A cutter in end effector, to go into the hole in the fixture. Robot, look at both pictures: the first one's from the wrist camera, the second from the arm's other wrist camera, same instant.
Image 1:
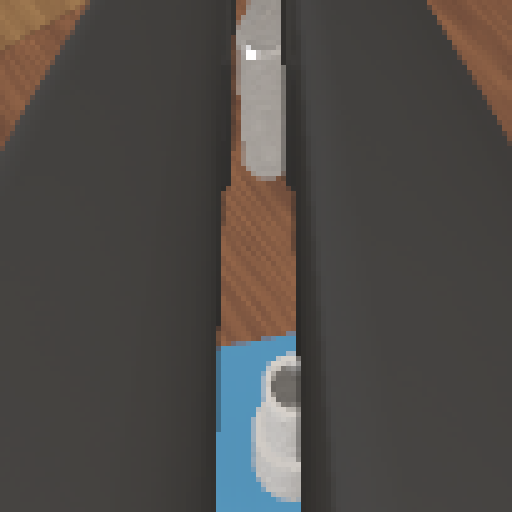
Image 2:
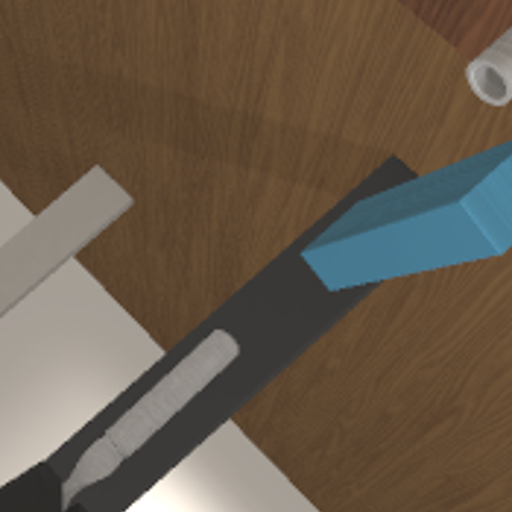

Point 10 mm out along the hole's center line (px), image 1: [295, 361]
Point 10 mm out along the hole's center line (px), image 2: [455, 111]
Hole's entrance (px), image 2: [488, 82]
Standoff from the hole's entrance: 8.09 cm
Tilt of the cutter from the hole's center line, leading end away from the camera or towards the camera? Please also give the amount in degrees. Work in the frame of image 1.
Away, 2 degrees
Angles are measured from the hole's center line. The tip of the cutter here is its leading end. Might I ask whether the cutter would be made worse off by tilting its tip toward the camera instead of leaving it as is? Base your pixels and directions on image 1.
No
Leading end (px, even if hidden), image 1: [267, 158]
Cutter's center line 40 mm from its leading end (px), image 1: [262, 7]
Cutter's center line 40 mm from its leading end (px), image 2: [93, 466]
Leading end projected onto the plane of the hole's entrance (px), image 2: [500, 100]
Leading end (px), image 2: [229, 340]
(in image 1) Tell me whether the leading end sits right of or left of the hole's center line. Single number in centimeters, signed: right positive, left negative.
-0.47
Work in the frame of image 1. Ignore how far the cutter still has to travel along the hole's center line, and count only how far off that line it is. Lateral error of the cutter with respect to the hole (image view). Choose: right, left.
Left
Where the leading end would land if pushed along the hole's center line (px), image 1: [269, 389]
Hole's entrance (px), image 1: [294, 384]
